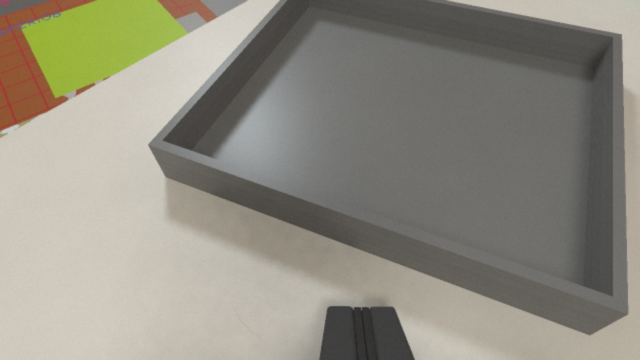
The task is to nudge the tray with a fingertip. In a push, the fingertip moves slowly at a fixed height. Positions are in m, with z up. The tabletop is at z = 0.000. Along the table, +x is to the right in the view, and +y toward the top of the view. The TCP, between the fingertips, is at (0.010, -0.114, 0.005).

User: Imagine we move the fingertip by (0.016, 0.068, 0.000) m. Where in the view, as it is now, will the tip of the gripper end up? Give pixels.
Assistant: (388, 161)

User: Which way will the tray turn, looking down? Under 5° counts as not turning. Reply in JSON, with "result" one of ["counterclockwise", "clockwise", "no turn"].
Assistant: {"result": "no turn"}

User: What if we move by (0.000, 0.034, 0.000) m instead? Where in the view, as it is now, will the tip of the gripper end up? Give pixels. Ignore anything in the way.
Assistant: (355, 231)
